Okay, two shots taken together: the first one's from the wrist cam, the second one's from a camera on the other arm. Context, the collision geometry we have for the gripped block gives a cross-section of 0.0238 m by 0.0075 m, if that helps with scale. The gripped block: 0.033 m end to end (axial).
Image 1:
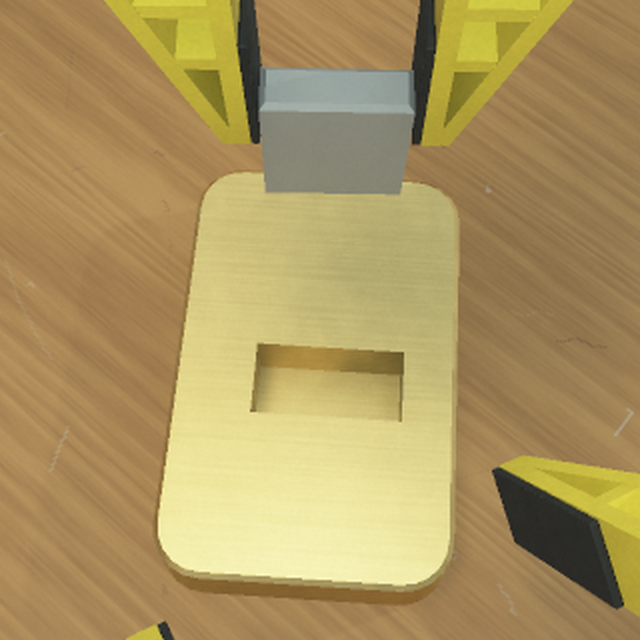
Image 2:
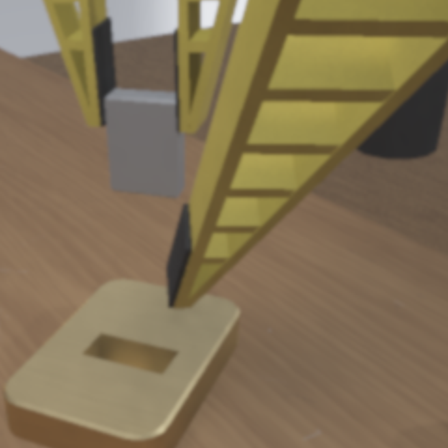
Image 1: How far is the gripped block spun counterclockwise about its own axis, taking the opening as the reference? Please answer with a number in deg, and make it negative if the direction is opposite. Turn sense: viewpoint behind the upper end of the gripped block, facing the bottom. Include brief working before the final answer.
Across its bottom, its midline runs from (271, 175) to (394, 177)
Matched to the opening, that would run from (271, 172) to (394, 180)
So it's rolled about 3° counterclockwise
So: 3
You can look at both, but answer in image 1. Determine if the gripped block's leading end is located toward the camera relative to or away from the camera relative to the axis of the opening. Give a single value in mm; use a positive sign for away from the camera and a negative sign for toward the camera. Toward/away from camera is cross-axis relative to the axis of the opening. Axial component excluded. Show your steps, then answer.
Image 1: bottom at (332, 176), opening at (328, 381)
Image 2: bottom at (147, 190), opening at (130, 352)
Let g be the gap along the axis, d the offset away from image 1's camera, and s the offset to the right in image 1
s ≈ 0.3 mm
In image 1 it looks 36.2 mm out along the axis: 0.34 g + 0.94 d = 36.2
In image 2 it looks 54.8 mm out along the axis: 0.82 g + 0.52 d - 0.22 s = 54.8
Solving: g = 55.1 mm, d = 18.6 mm
So: 18.6
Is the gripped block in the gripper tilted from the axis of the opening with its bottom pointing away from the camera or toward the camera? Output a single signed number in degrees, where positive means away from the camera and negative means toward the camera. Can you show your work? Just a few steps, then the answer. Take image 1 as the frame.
Bottom at (332, 176)
30 mm back along its center line: (336, 97)
If it were straight, that would be at (334, 80)
The difference has a component of 16.3 px toward the camera
At about 5.33 px/mm, that's 16.3 / 5.33 = 3.1 mm
Its upper end leans asin(3.1 / 30) = 6° that way, so its bottom points away from the camera
So: 6
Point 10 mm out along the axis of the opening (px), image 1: (328, 364)
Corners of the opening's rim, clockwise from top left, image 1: (257, 343), (404, 352), (401, 421), (250, 411)
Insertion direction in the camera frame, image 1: [-0.02, 0.49, 0.87]
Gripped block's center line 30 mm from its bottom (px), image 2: (144, 104)
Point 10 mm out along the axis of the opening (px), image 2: (129, 329)
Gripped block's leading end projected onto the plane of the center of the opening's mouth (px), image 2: (149, 327)
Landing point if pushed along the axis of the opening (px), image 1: (330, 301)
